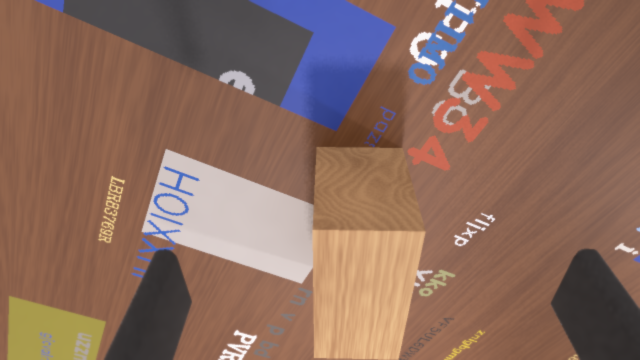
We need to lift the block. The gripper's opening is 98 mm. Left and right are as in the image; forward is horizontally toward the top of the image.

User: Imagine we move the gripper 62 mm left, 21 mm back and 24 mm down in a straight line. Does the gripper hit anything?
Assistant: Yes.
